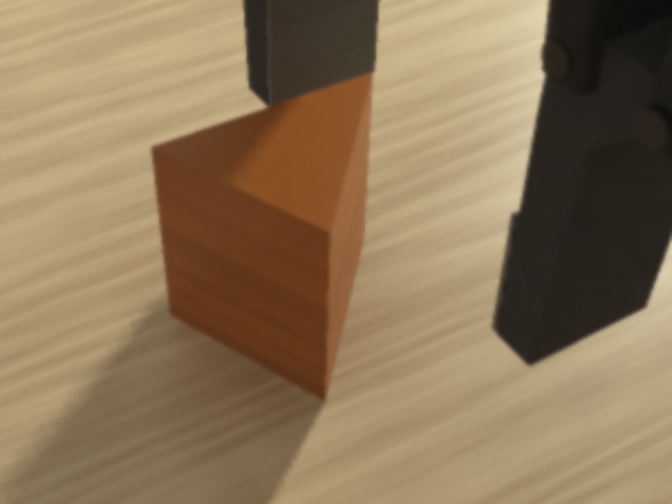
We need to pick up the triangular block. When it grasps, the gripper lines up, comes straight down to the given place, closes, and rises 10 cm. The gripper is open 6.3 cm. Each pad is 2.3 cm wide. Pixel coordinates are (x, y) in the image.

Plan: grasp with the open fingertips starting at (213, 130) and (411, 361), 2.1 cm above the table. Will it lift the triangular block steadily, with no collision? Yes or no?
Yes
